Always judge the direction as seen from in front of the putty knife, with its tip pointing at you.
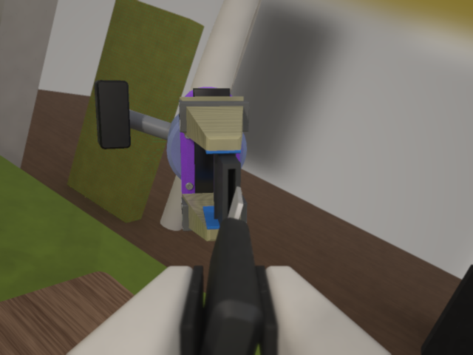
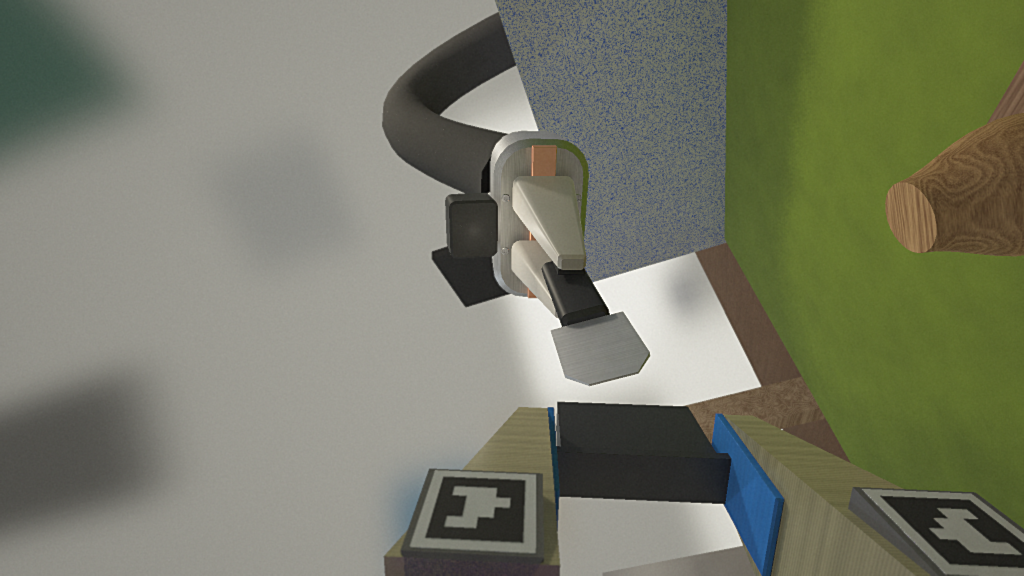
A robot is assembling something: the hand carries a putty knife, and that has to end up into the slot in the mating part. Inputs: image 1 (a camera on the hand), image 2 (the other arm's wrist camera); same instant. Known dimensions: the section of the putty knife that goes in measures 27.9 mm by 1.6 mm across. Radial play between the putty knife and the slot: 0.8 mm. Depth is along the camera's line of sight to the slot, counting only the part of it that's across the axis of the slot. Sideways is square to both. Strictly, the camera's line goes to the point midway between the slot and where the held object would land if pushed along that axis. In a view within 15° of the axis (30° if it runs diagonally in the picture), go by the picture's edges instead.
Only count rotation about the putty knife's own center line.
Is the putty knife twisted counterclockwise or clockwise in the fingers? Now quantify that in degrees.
Counterclockwise, 15°
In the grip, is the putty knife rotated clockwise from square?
No
